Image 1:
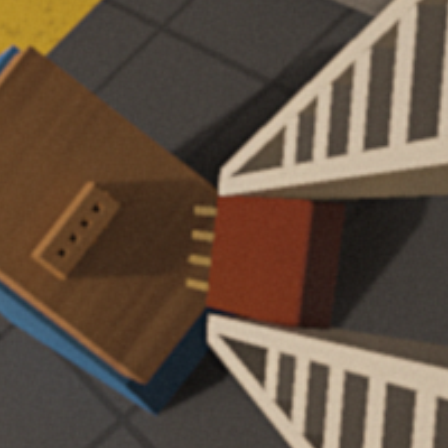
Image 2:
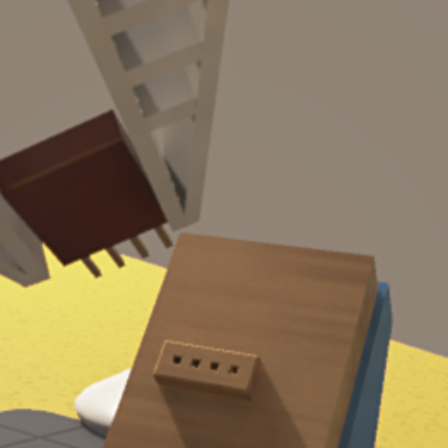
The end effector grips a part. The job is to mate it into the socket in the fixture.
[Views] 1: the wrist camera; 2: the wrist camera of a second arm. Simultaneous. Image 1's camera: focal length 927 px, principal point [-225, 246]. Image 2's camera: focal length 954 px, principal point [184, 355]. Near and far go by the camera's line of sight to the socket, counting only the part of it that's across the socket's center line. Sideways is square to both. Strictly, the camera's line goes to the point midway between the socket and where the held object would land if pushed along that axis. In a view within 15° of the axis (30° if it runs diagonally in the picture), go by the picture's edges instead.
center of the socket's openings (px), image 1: [80, 230]
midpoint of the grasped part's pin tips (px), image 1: [194, 246]
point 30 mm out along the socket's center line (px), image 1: [143, 230]
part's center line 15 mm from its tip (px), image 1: [257, 256]
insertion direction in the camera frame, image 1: [0.00, -0.01, 1.00]
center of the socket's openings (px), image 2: [205, 364]
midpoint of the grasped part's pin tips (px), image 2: [133, 259]
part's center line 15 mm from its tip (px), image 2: [93, 204]
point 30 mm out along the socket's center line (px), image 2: [159, 271]
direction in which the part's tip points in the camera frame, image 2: [0.27, 0.36, 0.89]
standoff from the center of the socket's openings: 40 mm
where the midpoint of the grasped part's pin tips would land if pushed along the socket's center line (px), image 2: [199, 386]
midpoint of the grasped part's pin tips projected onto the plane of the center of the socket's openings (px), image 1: [98, 243]
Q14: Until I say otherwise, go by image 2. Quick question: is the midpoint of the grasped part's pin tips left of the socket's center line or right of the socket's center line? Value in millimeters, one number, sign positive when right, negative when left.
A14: -3
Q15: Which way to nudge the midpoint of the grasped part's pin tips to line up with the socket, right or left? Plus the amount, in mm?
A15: 3 mm right
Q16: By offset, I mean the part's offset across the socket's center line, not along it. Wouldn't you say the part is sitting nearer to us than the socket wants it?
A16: Yes
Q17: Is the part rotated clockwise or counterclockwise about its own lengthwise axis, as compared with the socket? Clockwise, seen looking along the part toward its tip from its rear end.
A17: counterclockwise
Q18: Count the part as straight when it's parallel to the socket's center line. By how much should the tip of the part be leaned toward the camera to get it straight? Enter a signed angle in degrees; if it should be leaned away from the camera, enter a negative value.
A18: 5°
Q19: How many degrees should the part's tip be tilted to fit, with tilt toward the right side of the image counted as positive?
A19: -4°
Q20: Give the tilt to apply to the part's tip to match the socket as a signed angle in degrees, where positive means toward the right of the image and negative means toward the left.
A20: -4°
